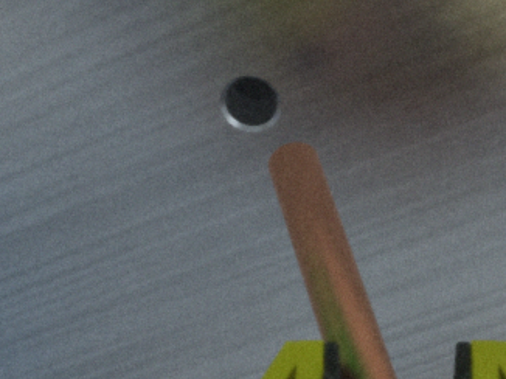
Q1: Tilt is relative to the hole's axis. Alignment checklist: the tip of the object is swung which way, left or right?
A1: left
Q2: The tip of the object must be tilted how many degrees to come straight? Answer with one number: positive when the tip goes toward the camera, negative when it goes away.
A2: -6°
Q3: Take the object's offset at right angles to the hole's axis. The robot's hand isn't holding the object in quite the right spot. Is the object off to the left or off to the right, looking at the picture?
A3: It's off to the right.
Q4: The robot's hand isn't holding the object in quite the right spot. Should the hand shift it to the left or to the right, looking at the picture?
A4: It should shift it to the left.
